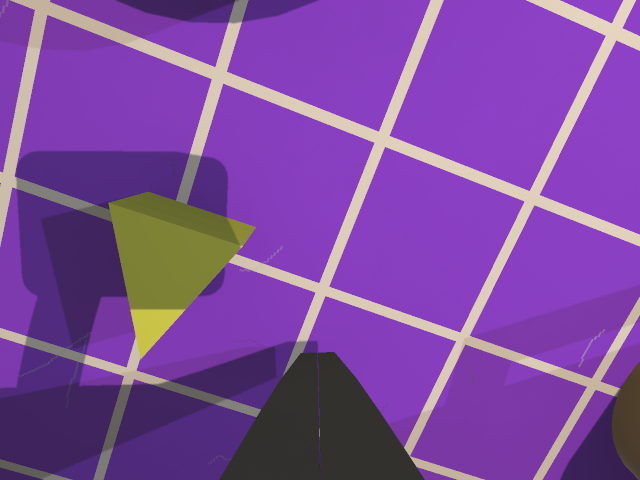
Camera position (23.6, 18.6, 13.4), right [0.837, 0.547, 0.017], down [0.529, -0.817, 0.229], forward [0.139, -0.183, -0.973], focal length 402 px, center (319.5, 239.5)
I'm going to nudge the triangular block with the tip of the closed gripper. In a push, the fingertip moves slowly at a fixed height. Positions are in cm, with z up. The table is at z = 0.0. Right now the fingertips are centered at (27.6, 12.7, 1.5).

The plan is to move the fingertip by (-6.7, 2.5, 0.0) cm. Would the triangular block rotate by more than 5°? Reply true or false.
true

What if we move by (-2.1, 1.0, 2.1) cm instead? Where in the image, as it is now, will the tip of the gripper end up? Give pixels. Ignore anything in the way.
(272, 342)

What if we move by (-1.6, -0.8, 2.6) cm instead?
(250, 415)

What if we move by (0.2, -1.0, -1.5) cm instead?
(307, 369)

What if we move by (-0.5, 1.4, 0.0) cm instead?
(330, 326)
